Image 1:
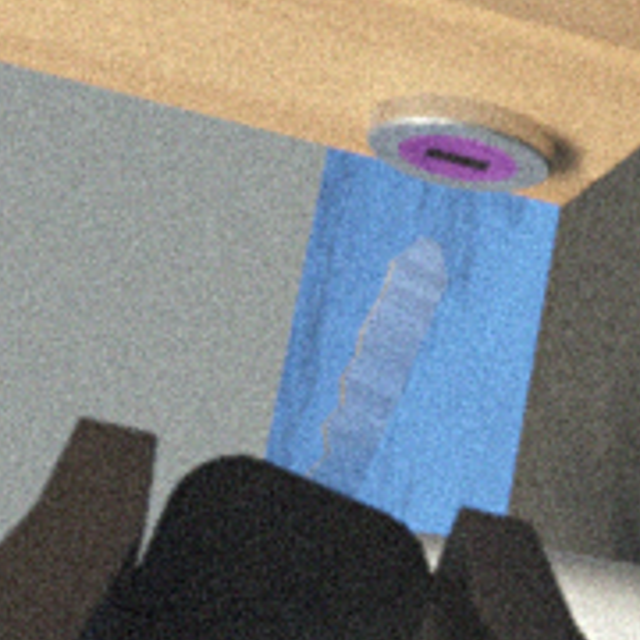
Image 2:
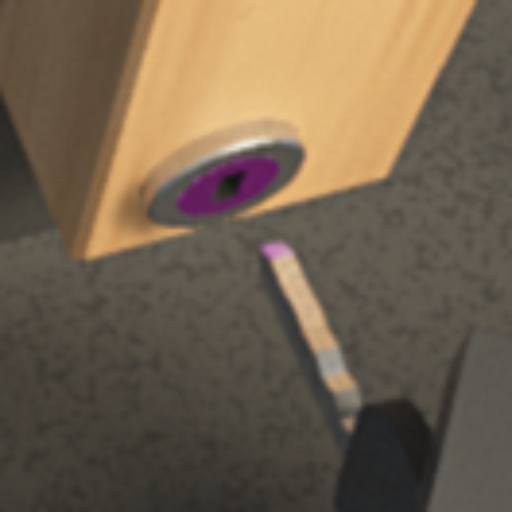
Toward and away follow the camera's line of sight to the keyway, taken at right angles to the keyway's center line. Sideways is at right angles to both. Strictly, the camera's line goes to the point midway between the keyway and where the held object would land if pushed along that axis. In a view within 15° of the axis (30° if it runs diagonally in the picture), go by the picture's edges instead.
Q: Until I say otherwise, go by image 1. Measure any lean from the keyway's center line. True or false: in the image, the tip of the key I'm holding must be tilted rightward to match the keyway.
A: False
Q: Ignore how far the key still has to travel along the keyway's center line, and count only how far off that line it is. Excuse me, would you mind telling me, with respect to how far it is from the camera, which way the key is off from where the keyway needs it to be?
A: Too near the camera
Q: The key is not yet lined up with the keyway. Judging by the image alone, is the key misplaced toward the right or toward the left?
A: Toward the left
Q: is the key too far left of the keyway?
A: yes
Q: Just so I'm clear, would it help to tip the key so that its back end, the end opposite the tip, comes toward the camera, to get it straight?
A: Yes
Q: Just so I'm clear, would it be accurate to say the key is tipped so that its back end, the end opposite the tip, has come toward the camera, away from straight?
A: No
